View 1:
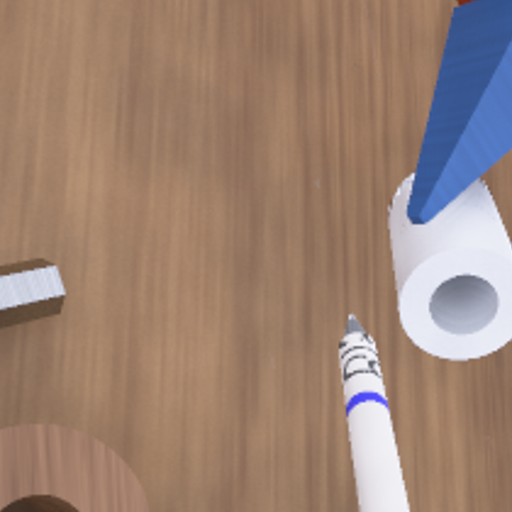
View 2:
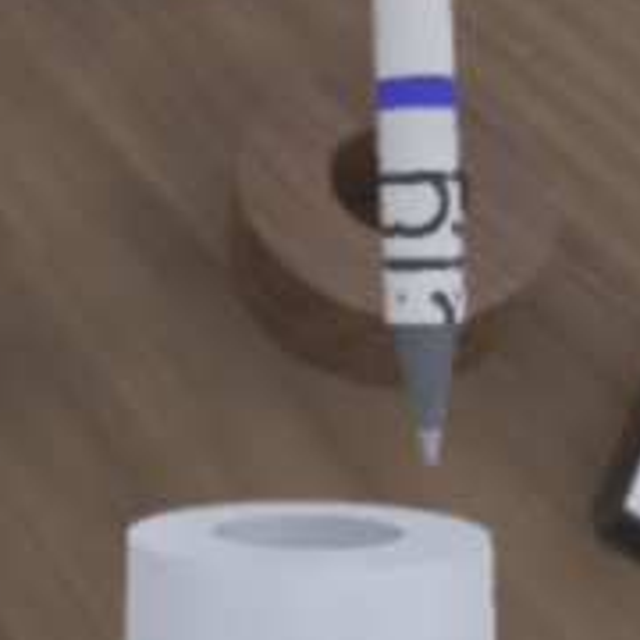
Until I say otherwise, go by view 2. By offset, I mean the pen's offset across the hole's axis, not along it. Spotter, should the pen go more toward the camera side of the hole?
Yes

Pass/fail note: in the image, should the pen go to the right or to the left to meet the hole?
To the left

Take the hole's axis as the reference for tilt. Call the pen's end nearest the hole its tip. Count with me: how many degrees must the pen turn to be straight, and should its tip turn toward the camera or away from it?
4 degrees, toward the camera.
